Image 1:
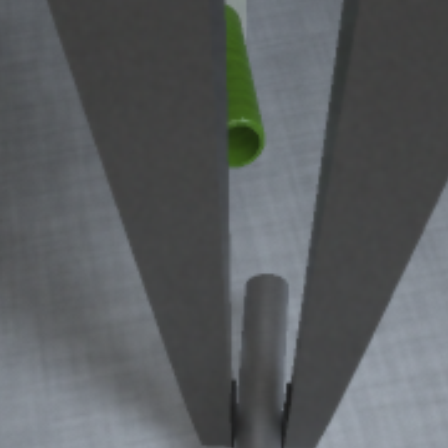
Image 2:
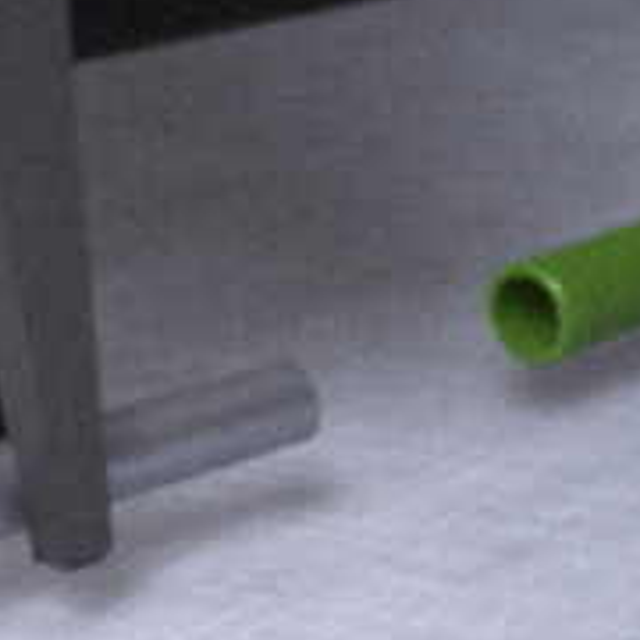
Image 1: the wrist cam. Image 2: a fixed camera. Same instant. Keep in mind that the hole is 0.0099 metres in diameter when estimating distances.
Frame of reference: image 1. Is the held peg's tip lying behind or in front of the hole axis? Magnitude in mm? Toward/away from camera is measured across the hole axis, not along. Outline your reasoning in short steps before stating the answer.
Image 1: tip at (266, 287), hole at (237, 145)
Image 2: tip at (295, 400), hole at (526, 315)
Let g be the gap along the axis, d the offset away from image 1's camera, and s the offset to the right in image 1
s ≈ 0.2 mm
In image 1 it looks 25.9 mm out along the axis: 0.68 g + 0.73 d = 25.9
In image 2 it looks -0.1 mm across the axis (down is positive): 0.97 d + 0.23 s = -0.1
Solving: g = 38.2 mm, d = -0.2 mm
Answer: 0.2 mm in front

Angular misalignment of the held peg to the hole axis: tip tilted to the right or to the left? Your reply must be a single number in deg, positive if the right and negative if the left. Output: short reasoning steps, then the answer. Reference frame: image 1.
Tip at (266, 287)
30 mm back along its center line: (259, 421)
If it were straight, that would be at (292, 418)
The difference has a component of 33.8 px to the left
At about 5.26 px/mm, that's 33.8 / 5.26 = 6.4 mm
Its tail end leans asin(6.4 / 30) = 12° that way, so its tip points to the right
Answer: 12
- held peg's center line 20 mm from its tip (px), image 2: (123, 452)
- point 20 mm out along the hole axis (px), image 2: (411, 358)
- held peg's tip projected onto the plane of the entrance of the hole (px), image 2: (527, 314)
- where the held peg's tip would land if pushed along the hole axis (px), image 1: (238, 145)

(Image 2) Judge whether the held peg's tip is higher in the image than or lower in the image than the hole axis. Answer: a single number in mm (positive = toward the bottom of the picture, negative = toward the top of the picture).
-0.1

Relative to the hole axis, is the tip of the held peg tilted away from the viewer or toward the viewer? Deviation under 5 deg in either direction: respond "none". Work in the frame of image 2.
toward

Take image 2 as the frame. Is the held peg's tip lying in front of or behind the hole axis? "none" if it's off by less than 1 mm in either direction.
none
